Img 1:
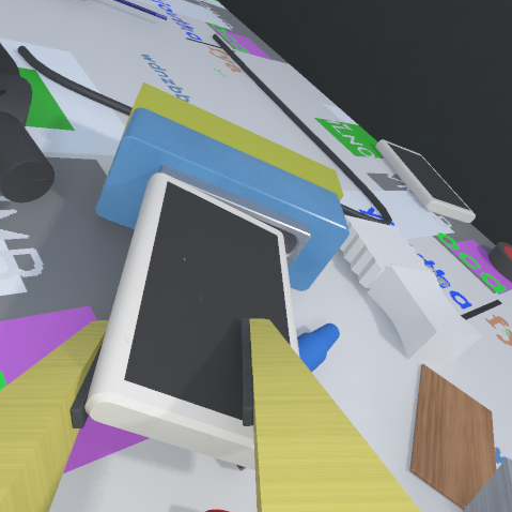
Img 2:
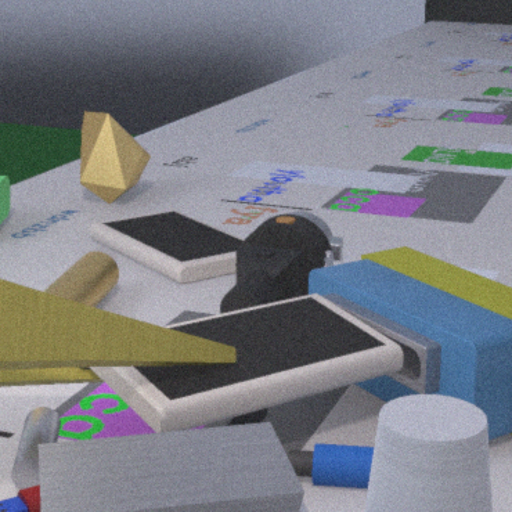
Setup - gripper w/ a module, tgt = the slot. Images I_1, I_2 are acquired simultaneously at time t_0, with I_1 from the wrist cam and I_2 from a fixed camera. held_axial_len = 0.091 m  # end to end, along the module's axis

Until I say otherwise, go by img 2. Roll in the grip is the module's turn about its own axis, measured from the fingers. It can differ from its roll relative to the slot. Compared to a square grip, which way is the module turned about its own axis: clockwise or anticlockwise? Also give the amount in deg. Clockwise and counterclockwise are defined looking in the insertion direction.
31 degrees clockwise
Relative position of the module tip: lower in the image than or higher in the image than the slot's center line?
Higher
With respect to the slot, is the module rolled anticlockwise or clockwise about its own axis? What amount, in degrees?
5 degrees clockwise
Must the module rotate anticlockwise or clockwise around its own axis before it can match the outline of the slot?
Anticlockwise
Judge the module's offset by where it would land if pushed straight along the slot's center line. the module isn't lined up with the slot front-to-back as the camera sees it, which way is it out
back, away from the camera
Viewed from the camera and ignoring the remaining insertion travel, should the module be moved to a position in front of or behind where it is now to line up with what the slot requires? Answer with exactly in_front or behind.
in_front
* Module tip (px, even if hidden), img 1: (218, 211)
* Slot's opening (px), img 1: (229, 223)
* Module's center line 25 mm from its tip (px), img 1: (216, 254)
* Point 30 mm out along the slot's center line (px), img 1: (228, 276)
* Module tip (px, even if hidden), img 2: (357, 330)
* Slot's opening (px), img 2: (367, 343)
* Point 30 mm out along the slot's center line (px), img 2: (297, 360)
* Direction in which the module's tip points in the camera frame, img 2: [0.82, -0.12, 0.57]
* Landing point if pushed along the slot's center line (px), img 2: (357, 329)
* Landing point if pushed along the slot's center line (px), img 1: (218, 211)
